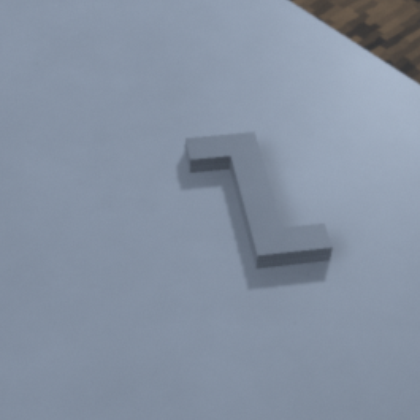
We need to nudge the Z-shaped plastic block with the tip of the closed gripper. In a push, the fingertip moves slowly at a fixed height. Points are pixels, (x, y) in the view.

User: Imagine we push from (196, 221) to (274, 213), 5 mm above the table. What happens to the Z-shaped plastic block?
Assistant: It slides, and turns counterclockwise by about 25° (seen from above).
